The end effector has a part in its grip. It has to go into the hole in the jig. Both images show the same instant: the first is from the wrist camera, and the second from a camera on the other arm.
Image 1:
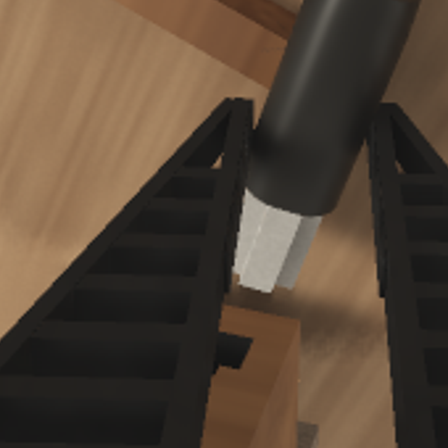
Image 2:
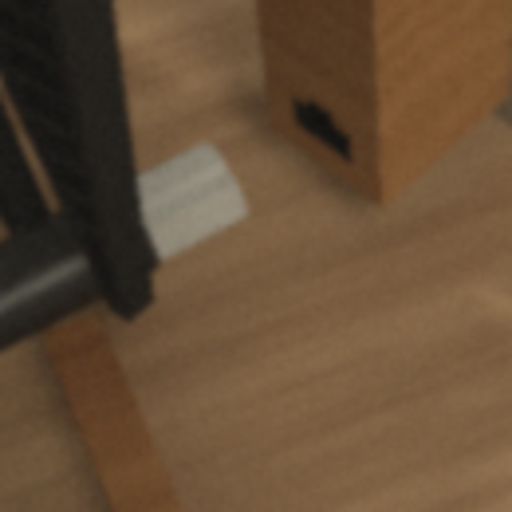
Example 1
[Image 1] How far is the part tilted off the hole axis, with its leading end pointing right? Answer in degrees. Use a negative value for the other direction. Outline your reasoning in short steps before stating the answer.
Leading end at (257, 265)
30 mm back along its center line: (321, 104)
If it were straight, that would be at (259, 91)
The difference has a component of 61.2 px right
At about 6.92 px/mm, that's 61.2 / 6.92 = 8.8 mm
Its tail end leans asin(8.8 / 30) = 17° that way, so its leading end points left
So: -17

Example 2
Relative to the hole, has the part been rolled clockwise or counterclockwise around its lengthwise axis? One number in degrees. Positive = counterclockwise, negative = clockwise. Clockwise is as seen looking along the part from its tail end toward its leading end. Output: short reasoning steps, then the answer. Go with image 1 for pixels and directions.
Across its leading end, its midline runs from (221, 255) to (292, 275)
Matched to the hole, that would run from (223, 249) to (291, 281)
So it's rolled about 14° counterclockwise
So: 14

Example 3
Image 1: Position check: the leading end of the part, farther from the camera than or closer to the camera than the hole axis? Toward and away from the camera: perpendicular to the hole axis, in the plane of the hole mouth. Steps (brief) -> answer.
Image 1: leading end at (257, 265), hole at (211, 346)
Image 2: leading end at (226, 177), hole at (322, 129)
Let g be the gap along the axis, d the offset away from image 1's camera, and s the offset to the right in image 1
s ≈ 7.1 mm
In image 1 it looks 11.1 mm out along the axis: 0.74 g + 0.67 d - 0.02 s = 11.1
In image 2 it looks -3.9 mm across the axis (down is positive): 0.76 d - 0.65 s = -3.9
Solving: g = 14.3 mm, d = 0.9 mm
So: Farther

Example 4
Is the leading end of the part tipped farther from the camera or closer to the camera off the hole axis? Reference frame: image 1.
Farther
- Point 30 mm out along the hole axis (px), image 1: (210, 181)
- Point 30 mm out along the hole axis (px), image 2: (178, 254)
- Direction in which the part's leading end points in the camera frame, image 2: [0.86, -0.47, 0.21]
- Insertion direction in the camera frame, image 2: [0.67, -0.63, 0.38]
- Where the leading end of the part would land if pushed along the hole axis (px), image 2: (293, 121)
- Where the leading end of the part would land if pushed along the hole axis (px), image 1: (256, 339)

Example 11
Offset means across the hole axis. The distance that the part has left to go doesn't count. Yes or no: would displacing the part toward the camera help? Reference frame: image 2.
Yes
